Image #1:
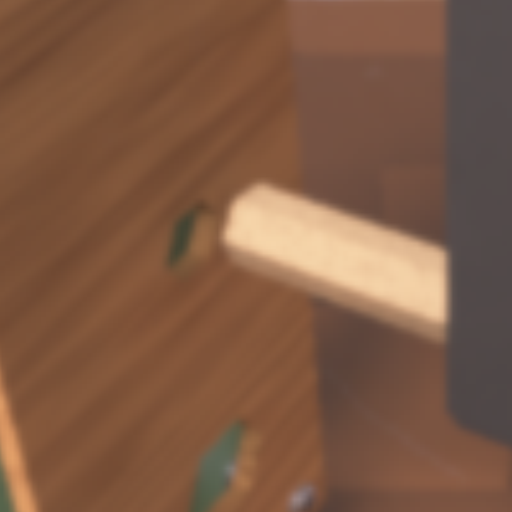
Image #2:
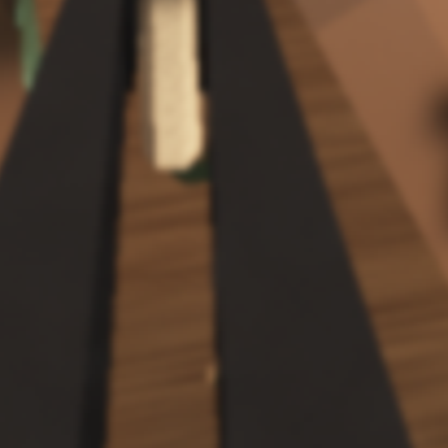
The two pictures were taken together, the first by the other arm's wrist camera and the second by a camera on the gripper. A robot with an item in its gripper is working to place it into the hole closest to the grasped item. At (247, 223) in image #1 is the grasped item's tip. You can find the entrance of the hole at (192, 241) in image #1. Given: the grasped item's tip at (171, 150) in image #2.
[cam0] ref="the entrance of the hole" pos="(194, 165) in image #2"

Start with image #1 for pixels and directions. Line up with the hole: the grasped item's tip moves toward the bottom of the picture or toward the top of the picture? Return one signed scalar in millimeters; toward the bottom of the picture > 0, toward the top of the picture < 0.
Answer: 3
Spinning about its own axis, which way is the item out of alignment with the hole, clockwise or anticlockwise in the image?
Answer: It's out clockwise.
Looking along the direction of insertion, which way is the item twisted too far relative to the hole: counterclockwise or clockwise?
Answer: clockwise
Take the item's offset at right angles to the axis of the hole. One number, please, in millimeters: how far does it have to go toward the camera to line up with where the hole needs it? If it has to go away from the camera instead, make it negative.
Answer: +2 mm
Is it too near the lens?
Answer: No
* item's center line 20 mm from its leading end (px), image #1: (435, 293)
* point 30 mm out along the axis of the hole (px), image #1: (477, 350)
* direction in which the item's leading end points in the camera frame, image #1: [-0.87, -0.33, 0.36]
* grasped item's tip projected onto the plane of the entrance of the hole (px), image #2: (171, 175)
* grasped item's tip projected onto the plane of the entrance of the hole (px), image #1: (212, 211)
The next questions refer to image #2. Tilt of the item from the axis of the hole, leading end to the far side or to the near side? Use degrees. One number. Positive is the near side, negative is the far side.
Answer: 0.0
